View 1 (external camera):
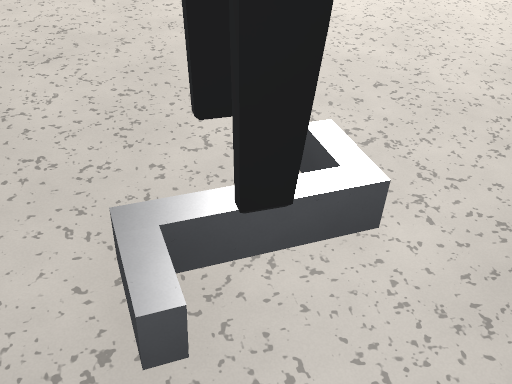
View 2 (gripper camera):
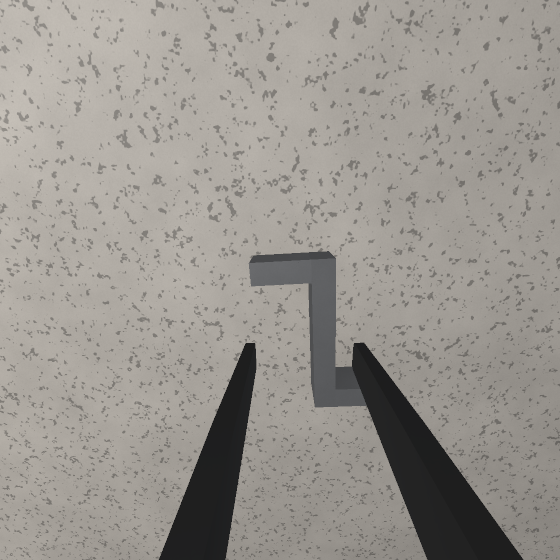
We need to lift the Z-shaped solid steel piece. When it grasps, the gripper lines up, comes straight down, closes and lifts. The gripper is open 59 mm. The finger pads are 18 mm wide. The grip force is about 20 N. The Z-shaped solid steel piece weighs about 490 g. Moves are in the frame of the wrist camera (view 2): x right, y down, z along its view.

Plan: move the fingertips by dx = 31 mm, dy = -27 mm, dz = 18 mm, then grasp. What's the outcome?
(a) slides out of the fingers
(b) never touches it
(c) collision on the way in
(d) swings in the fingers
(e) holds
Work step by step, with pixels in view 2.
Open fingertips: (303, 307) and (390, 307)
Their height above the table: 8 mm
Way in: clear.
The fingers overlap it by 16 mm from their tips.
Width at the pads: 15 mm
Once gripped, the pads press on it head-on.
Weight: about 490 g
Center of mass: (321, 330), 15 mm horizontally from the middle of where it's gripped
The pads can hold that.
Answer: e
